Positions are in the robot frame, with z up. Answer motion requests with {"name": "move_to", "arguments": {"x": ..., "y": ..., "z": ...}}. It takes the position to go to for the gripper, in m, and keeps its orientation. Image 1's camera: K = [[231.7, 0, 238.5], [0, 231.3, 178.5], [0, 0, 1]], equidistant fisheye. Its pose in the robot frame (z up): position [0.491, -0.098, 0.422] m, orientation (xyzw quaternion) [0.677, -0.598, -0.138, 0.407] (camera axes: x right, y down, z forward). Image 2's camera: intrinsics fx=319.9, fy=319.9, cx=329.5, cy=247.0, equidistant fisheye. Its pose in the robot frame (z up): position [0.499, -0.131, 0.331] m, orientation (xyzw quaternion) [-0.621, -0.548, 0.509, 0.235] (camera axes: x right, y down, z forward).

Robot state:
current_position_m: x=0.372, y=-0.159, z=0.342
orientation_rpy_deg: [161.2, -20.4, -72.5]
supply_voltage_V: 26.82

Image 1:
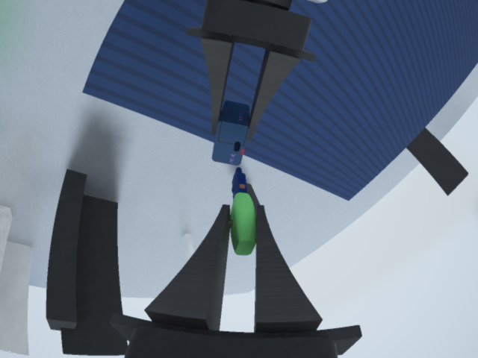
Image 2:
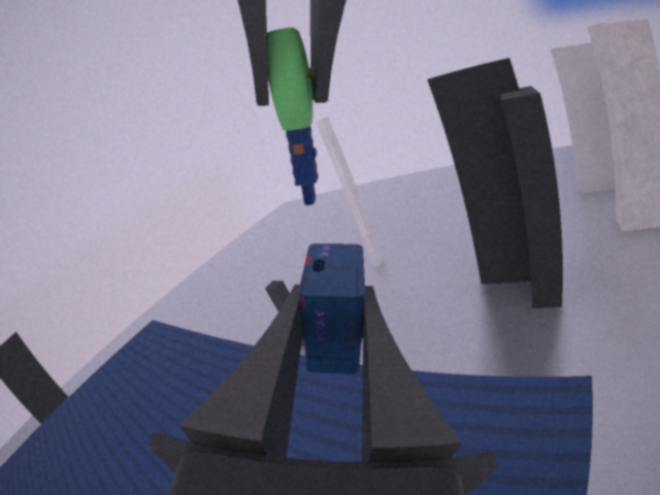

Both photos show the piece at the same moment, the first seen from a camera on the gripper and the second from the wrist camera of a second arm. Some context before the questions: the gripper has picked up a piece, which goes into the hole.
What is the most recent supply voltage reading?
26.82 V

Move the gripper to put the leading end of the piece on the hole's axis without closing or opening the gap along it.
{"name": "move_to", "arguments": {"x": 0.377, "y": -0.156, "z": 0.340}}

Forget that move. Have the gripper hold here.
{"name": "move_to", "arguments": {"x": 0.372, "y": -0.159, "z": 0.342}}
